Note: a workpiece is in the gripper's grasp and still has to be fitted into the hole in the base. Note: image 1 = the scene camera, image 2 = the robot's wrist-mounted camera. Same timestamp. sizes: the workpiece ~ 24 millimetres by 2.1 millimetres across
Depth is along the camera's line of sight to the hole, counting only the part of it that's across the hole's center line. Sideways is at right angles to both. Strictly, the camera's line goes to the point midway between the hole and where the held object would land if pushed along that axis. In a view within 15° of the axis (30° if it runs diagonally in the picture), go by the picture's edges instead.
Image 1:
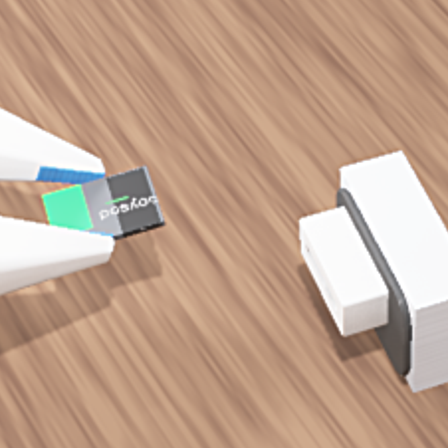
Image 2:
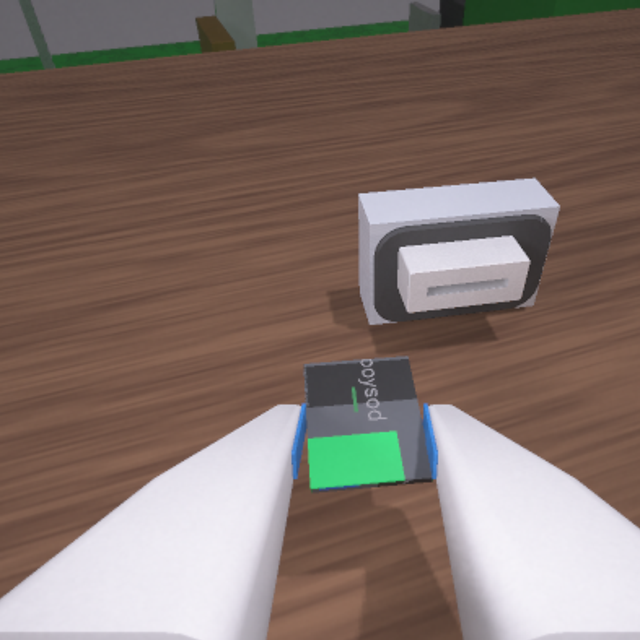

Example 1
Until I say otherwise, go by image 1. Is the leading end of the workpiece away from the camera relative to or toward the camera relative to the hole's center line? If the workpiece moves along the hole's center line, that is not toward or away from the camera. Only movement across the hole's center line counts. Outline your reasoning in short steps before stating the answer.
Image 1: leading end at (156, 195), hole at (321, 277)
Image 2: leading end at (356, 362), hole at (468, 287)
Let g be the gap along the axis, d the offset away from image 1's camera, and s the offset downward in image 1
s ≈ -36.9 mm
In image 1 it looks 40.2 mm out along the axis: 0.98 g + 0.21 d + 0.01 s = 40.2
In image 2 it looks -29.9 mm across the axis (right is positive): -0.95 d + 0.32 s = -29.9
Solving: g = 37.3 mm, d = 19.0 mm
Answer: Away
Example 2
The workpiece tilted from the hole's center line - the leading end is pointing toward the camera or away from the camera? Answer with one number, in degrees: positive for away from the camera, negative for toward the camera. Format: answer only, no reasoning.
-7
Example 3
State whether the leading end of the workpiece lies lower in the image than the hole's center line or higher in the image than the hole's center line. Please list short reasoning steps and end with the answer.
Leading end at (156, 195), hole at (321, 277)
Gap along the axis ≈ 37.3 mm
Pushed straight in, it lands at (274, 162)
Its miss has a component of 123.5 px up in the image
Scale that way ≈ 3.34 px/mm
Offset = 123.5 / 3.34 = 37.0 mm
Answer: Higher
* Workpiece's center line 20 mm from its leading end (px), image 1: (90, 214)
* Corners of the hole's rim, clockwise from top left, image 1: (306, 244), (336, 304), (336, 311), (306, 251)
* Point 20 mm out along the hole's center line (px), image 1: (256, 296)
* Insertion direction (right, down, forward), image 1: [0.92, -0.26, 0.30]
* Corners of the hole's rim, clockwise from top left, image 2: (427, 287), (509, 278), (507, 287), (426, 296)
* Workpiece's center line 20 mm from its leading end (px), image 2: (365, 434)
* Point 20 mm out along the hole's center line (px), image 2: (490, 329)
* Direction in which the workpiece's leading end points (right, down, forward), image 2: [-0.11, -0.78, 0.62]
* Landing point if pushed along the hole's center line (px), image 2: (333, 272)
